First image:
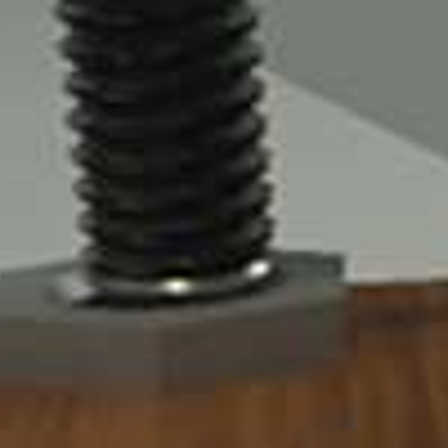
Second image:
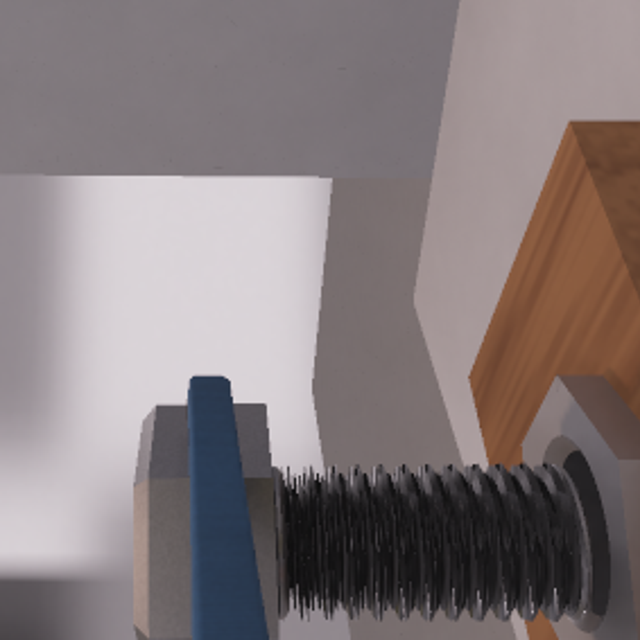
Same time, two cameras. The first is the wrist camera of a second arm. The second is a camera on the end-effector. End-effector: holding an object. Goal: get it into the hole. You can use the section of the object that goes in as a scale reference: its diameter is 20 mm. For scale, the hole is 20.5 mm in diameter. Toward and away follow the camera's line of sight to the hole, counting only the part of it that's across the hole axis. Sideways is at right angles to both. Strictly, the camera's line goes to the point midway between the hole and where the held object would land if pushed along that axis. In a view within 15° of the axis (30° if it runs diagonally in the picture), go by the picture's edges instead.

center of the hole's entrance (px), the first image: (166, 283)
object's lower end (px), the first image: (180, 274)
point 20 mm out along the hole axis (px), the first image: (148, 66)
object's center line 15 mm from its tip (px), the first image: (166, 114)
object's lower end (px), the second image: (570, 540)
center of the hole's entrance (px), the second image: (571, 530)
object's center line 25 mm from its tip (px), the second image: (381, 540)
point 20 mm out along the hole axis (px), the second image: (423, 528)
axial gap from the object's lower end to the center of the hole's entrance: 1 mm
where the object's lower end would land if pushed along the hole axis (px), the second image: (575, 540)
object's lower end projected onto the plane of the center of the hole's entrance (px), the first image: (181, 281)
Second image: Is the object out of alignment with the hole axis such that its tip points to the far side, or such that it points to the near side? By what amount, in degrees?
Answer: 3 degrees to the near side
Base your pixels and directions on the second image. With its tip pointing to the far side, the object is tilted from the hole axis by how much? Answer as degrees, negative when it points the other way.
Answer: -3
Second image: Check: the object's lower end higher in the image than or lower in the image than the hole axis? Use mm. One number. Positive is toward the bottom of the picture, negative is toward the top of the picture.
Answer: 1
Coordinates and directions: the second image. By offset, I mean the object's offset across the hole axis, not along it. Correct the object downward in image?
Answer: No
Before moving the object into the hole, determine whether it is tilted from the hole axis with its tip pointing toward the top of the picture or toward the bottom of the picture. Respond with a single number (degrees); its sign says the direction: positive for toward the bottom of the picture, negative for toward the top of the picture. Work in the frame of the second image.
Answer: -1
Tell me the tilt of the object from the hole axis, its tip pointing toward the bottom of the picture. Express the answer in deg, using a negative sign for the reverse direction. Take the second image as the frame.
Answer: -1
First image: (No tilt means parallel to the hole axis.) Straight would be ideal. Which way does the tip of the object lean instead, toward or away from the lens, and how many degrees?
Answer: Away from the lens, 3°
